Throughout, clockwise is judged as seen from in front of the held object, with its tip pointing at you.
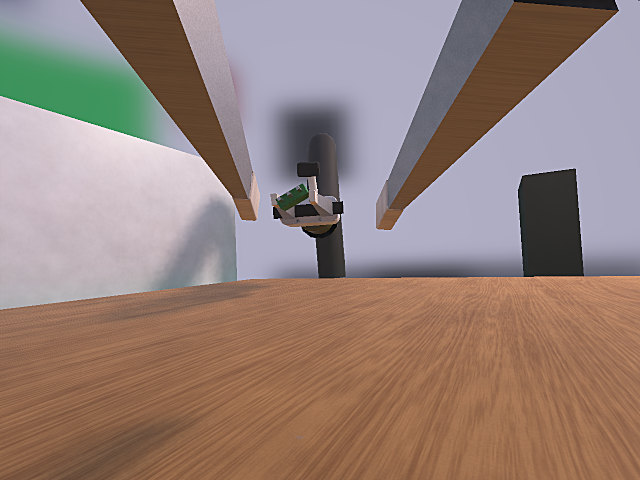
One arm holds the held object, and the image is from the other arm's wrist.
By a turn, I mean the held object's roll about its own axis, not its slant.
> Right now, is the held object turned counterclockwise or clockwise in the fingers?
counterclockwise
